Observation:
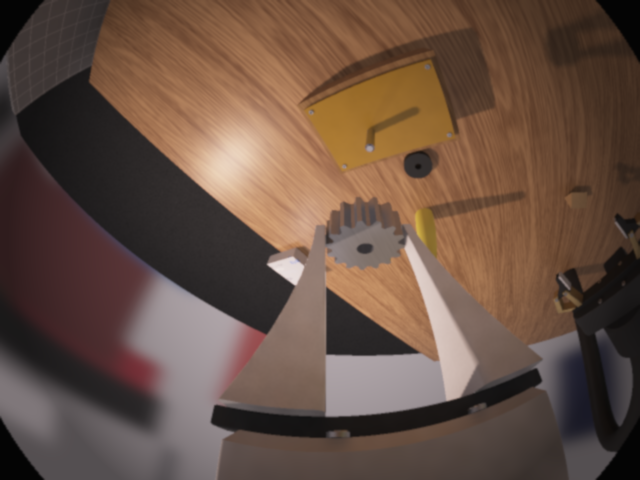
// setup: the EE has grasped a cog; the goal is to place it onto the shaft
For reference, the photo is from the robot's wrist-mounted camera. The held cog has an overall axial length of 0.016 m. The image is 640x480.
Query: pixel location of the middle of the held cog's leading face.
(363, 224)
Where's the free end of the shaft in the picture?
(369, 148)
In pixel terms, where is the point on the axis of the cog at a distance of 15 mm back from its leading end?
(365, 247)
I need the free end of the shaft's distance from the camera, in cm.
19.4 cm
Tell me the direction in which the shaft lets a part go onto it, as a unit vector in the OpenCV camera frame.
[0.21, -0.77, 0.61]
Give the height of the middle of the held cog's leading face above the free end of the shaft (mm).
88.3 mm
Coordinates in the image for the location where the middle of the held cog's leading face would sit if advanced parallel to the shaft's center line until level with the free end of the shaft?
(370, 148)
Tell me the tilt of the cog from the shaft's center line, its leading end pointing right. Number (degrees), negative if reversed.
-8
